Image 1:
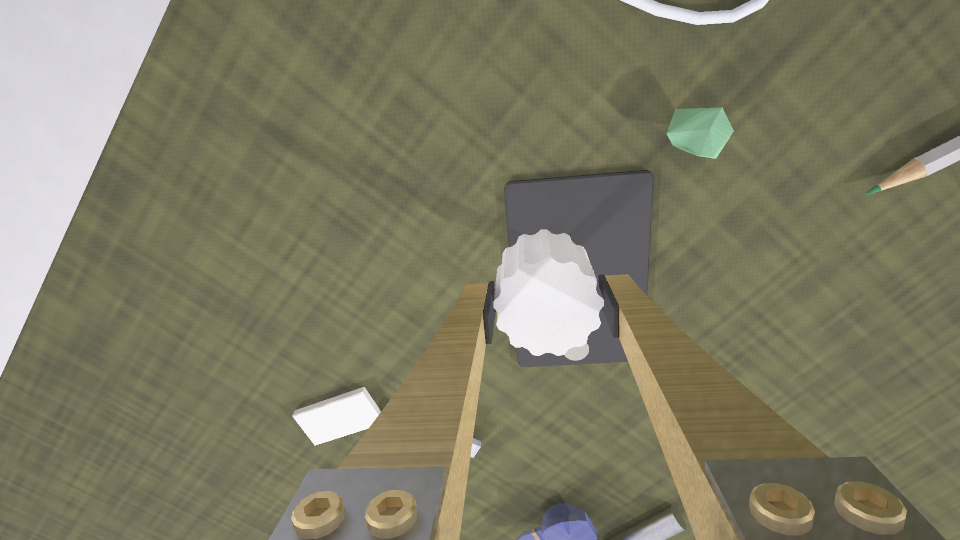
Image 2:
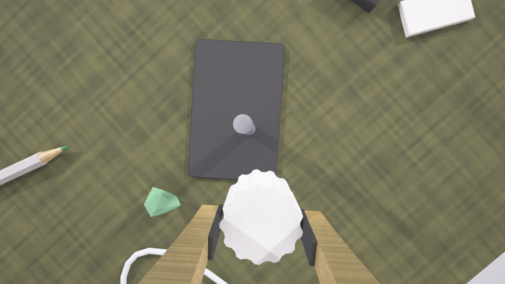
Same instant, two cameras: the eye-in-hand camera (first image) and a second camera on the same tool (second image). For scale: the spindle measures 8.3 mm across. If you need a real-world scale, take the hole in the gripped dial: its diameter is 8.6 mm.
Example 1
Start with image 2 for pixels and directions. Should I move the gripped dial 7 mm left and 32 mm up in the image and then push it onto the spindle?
Not yet. Tilt the gripped dial's tail end 5 deg up in the image, pivoting on its leading end. Then make that move, and guide it straight on.
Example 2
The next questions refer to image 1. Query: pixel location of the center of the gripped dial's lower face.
[544, 274]
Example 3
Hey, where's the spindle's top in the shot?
[576, 350]
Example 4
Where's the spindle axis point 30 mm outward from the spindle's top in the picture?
[590, 415]
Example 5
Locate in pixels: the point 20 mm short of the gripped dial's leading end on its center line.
[547, 305]
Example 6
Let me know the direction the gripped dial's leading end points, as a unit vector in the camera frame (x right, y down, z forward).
[0.08, -0.37, 0.92]
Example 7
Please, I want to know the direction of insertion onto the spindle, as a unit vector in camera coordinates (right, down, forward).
[0.05, -0.45, 0.89]
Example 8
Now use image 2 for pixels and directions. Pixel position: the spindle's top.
[242, 123]
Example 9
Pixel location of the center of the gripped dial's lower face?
[260, 202]
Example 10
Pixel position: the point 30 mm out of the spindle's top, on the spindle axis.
[236, 119]
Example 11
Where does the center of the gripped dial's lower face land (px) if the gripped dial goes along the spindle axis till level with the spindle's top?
[260, 198]
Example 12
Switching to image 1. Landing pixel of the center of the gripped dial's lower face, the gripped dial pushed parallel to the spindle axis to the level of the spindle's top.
[542, 264]
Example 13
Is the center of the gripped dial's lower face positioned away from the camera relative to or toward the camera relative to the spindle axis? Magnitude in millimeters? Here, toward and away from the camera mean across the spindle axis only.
Toward, 32 mm
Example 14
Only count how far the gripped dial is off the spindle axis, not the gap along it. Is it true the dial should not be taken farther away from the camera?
No
